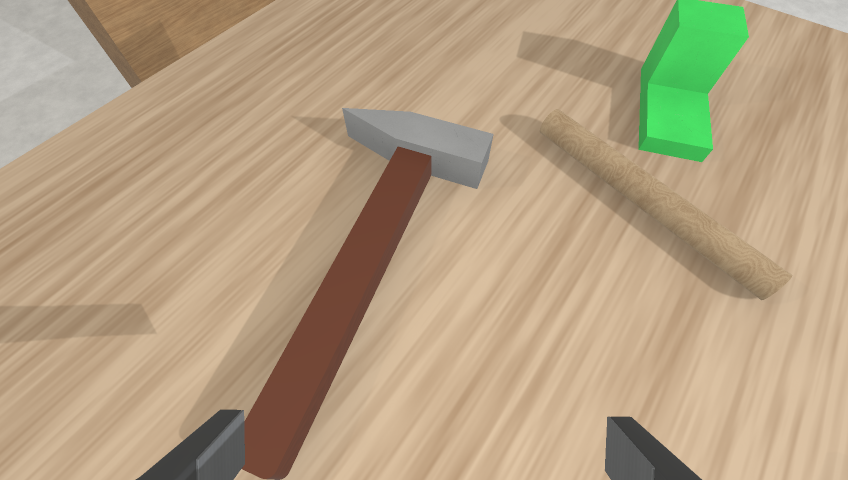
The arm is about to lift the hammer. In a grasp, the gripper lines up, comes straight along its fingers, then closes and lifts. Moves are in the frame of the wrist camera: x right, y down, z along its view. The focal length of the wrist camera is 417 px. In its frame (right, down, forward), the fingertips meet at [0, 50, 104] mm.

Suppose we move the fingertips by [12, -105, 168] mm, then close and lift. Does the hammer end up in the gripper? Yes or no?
No
